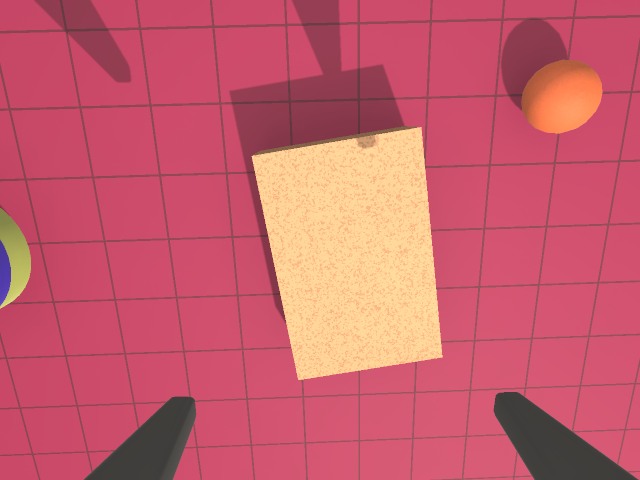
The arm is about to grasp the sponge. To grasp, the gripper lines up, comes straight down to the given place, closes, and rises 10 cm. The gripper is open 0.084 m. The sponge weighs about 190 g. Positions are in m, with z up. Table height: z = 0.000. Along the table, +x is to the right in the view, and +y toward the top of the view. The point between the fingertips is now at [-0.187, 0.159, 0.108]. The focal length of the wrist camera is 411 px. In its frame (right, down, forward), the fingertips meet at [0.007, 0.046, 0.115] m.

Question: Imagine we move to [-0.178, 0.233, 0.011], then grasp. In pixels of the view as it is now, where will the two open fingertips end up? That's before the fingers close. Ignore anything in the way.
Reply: [256, 127] and [439, 127]

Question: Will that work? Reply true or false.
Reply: false
